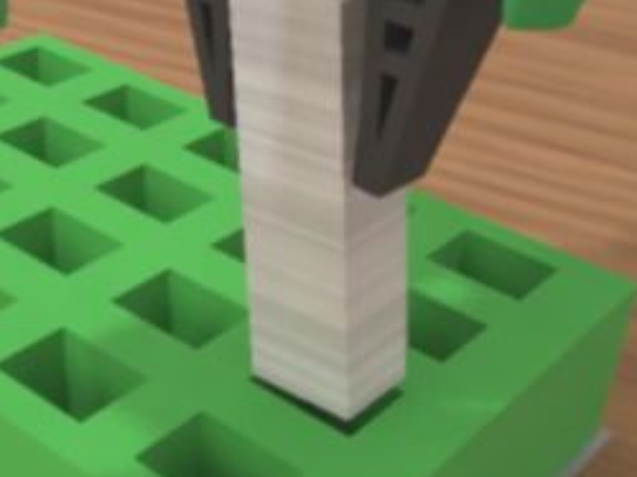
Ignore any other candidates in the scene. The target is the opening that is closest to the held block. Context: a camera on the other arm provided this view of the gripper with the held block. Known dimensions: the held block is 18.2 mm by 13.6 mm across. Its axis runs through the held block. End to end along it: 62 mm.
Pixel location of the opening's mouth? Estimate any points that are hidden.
[326, 386]

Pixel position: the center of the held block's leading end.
[328, 376]

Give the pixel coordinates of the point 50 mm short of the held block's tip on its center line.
[319, 60]

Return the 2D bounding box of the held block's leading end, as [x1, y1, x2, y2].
[253, 336, 405, 421]

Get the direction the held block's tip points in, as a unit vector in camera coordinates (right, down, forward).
[0.07, 0.88, 0.48]

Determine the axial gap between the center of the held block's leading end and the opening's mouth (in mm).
1.6 mm

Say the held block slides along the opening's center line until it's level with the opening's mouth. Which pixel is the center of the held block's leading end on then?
[327, 385]

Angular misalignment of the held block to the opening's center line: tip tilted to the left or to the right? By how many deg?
right, 7.5 degrees

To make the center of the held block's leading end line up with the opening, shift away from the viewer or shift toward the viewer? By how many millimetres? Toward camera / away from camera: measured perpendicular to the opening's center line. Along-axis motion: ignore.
toward, 0.3 mm

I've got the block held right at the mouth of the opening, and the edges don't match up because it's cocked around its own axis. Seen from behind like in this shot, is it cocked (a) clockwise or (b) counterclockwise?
a

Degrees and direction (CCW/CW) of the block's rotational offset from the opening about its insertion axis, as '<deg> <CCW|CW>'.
3.1 CW

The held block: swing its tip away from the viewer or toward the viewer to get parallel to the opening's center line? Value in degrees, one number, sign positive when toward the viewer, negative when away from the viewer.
-1.3
